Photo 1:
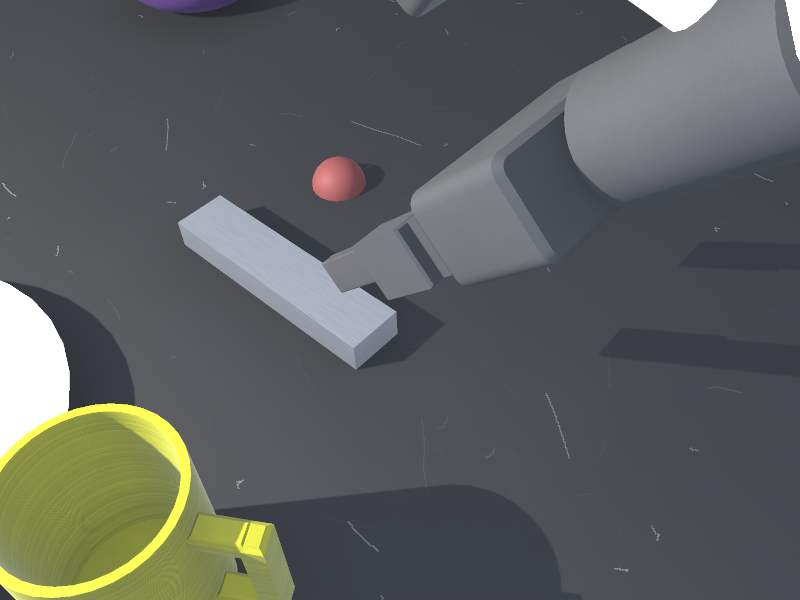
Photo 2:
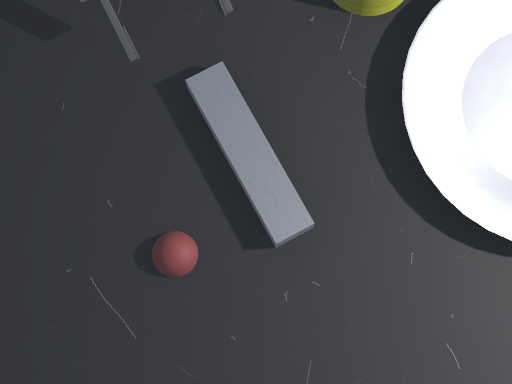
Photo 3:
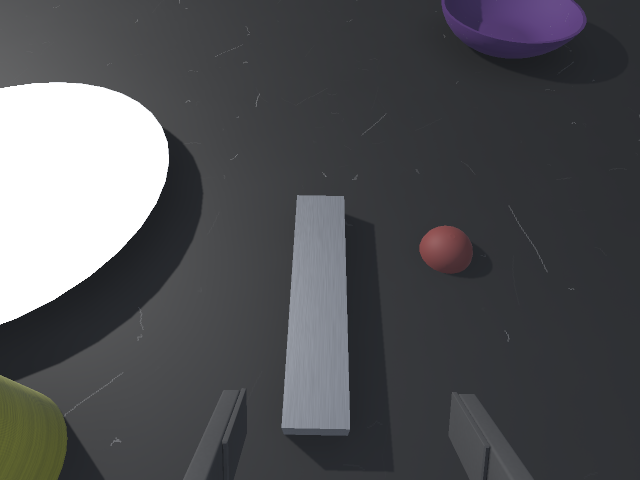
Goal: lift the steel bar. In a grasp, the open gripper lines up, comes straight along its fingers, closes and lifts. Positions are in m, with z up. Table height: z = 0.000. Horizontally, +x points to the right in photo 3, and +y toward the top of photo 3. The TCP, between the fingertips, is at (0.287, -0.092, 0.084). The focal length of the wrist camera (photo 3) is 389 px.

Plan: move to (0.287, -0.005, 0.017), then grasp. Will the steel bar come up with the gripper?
Yes

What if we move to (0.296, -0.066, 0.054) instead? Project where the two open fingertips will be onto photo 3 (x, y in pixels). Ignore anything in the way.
(284, 359) and (438, 362)

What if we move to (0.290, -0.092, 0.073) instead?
(259, 417) and (448, 420)

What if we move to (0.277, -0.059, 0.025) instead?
(249, 364) and (381, 366)
